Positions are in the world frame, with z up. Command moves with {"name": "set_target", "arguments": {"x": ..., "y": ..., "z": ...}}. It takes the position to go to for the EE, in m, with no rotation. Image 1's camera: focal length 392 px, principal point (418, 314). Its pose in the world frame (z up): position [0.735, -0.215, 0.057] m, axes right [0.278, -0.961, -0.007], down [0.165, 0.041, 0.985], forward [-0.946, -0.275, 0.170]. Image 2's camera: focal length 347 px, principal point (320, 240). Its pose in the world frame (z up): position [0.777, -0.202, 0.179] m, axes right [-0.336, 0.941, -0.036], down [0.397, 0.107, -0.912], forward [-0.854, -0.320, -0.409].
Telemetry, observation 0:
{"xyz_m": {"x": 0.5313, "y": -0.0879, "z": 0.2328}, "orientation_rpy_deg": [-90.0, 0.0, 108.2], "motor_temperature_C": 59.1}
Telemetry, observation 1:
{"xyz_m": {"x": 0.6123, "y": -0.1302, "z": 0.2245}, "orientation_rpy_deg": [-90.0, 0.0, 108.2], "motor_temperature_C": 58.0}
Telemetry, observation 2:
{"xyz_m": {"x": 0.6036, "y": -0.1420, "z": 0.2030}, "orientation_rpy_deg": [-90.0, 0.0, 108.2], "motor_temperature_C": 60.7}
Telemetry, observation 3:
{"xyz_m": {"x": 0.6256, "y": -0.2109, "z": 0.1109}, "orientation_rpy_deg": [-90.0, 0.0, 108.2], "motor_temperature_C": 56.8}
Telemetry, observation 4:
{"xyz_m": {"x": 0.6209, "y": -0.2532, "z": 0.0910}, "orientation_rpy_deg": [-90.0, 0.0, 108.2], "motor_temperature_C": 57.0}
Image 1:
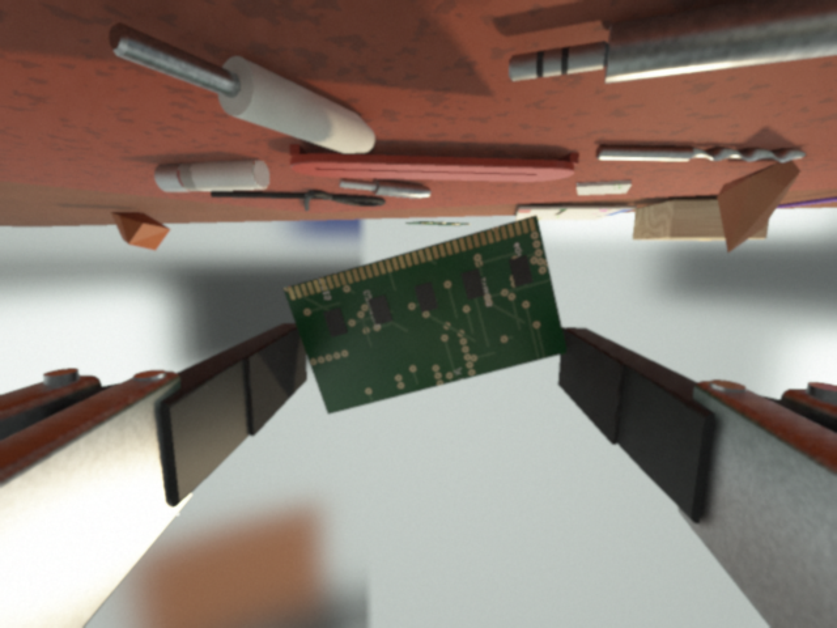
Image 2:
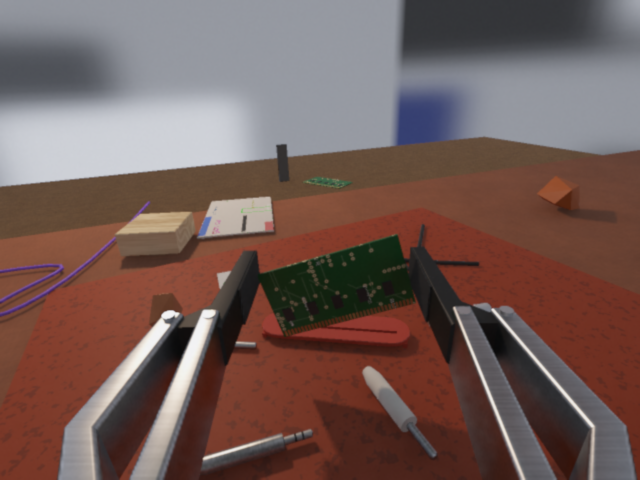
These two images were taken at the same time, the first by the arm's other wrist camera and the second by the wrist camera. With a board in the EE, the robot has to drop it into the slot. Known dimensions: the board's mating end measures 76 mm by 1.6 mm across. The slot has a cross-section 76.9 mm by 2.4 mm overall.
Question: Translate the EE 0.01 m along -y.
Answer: {"name": "set_target", "arguments": {"x": 0.6209, "y": -0.2632, "z": 0.0910}}

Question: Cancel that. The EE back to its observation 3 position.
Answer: {"name": "set_target", "arguments": {"x": 0.6256, "y": -0.2109, "z": 0.1109}}

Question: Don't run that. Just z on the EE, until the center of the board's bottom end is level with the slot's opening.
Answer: {"name": "set_target", "arguments": {"x": 0.6209, "y": -0.2532, "z": 0.0640}}
